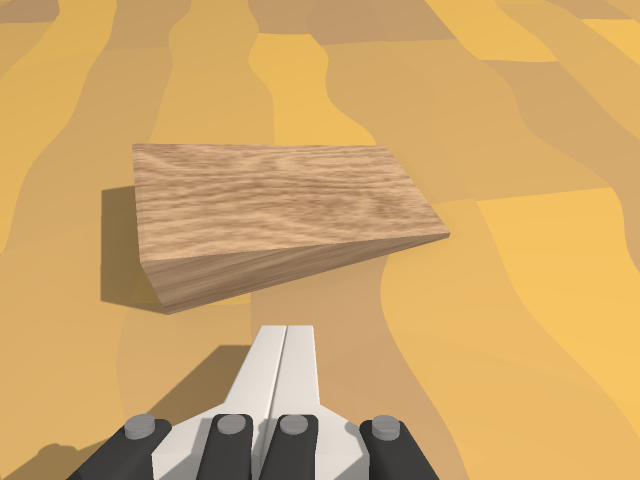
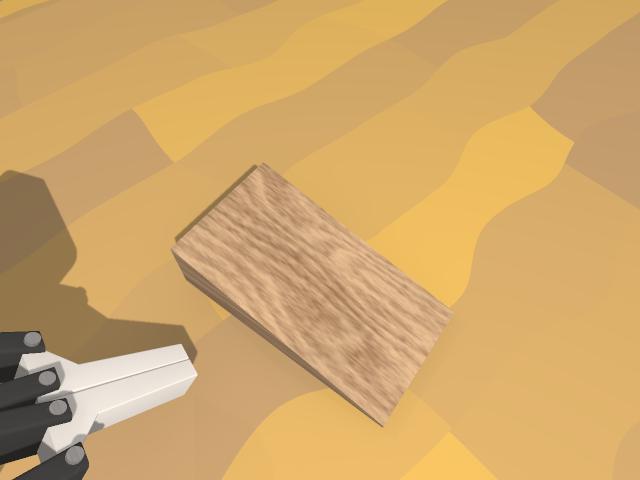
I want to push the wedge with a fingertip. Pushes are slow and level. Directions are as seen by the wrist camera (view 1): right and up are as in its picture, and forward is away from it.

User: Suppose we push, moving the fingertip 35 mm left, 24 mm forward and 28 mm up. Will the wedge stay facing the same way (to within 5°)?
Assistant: No.

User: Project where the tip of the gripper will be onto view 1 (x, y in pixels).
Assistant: (191, 248)

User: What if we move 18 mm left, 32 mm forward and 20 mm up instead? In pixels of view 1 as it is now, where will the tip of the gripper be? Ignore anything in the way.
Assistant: (244, 270)
